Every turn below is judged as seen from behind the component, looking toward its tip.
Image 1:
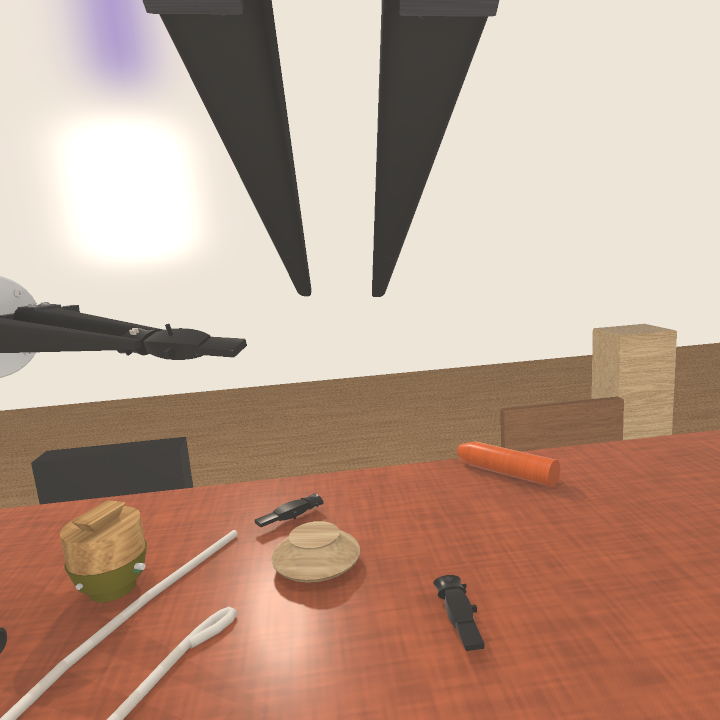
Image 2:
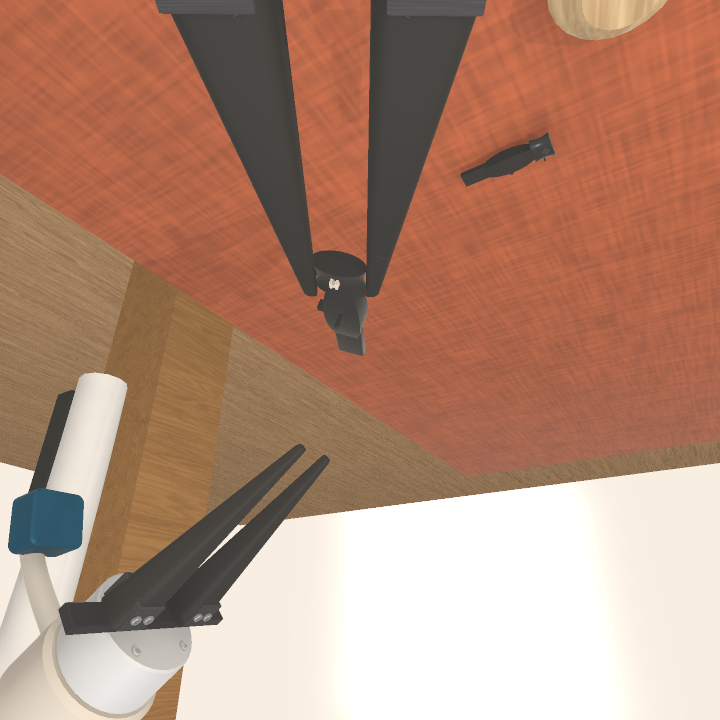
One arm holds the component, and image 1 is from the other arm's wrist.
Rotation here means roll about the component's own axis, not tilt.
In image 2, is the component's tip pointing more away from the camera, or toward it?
away
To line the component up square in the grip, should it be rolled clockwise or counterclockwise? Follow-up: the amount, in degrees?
counterclockwise, 17 deg
